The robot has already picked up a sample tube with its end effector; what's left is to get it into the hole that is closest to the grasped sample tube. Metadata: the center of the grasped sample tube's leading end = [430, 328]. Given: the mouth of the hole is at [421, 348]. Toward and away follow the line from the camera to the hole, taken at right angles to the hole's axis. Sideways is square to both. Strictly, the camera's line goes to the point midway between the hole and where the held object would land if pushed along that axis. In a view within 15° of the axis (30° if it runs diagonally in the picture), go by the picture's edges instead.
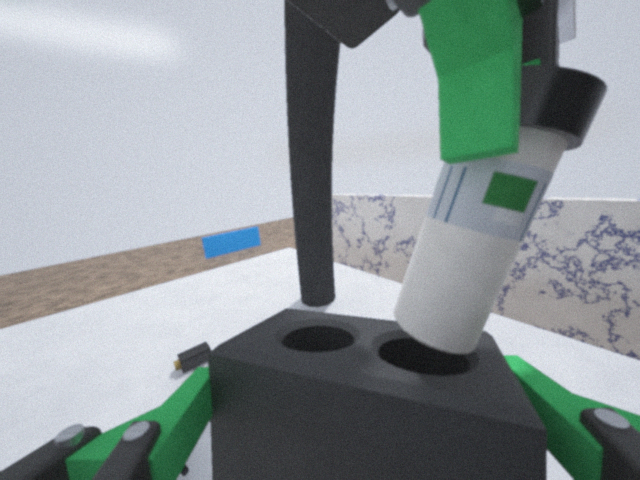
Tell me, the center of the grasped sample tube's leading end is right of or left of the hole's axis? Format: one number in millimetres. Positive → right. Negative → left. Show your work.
Tip at [430, 328], hole at [421, 348]
Gap along the axis ≈ 4.5 mm
Pushed straight in, it lands at [431, 344]
Its miss has a component of 10.1 px right
Scale that way ≈ 3.84 px/mm
Offset = 10.1 / 3.84 = 2.6 mm
Final answer: 2.6
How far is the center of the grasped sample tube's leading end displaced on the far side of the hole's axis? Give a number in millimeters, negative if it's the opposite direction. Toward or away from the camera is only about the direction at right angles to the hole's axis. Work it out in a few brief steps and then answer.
Tip at [430, 328], hole at [421, 348]
Gap along the axis ≈ 4.5 mm
Pushed straight in, it lands at [431, 344]
Its miss has a component of 5.6 px farther from the camera
Scale that way ≈ 1.47 px/mm
Offset = 5.6 / 1.47 = 3.8 mm
Final answer: 3.8
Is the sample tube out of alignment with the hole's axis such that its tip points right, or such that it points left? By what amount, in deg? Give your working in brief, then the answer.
Tip at [430, 328]
50 mm back along its center line: [500, 150]
If it were straight, that would be at [429, 154]
The difference has a component of 68.4 px right
At about 4.37 px/mm, that's 68.4 / 4.37 = 15.7 mm
Its back end leans asin(15.7 / 50) = 18° that way, so its tip points left
Final answer: 18° left
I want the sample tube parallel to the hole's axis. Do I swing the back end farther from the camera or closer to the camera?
farther
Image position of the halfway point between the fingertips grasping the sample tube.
[496, 169]
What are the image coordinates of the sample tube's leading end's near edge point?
[430, 346]
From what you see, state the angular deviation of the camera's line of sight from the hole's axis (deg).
66
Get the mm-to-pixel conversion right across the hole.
3.9
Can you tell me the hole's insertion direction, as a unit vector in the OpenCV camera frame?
[0.02, 1.00, 0.03]
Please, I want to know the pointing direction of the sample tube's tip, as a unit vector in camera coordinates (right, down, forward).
[-0.23, 0.94, 0.25]
